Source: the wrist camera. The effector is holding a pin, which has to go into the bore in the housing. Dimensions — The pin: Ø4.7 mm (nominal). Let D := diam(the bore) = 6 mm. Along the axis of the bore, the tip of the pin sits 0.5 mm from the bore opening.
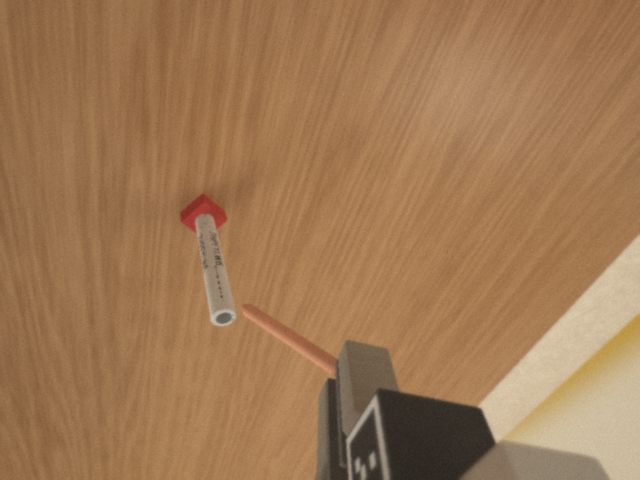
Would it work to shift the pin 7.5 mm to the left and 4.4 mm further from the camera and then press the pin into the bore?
Not yet. Swing the pin's rear end 30.6° to the left and 5.1° further from the camera, pivoting on its leading end. Then make that move, and guide it straight in.
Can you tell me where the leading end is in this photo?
[242, 306]
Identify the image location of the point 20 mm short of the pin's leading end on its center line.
[281, 331]
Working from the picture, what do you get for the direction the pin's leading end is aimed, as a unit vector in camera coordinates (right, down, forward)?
[-0.78, -0.33, 0.53]
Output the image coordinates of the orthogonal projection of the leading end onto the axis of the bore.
[224, 319]
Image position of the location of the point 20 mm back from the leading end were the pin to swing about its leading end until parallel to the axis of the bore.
[254, 350]
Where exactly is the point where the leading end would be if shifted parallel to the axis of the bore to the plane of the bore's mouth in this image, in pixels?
[242, 305]
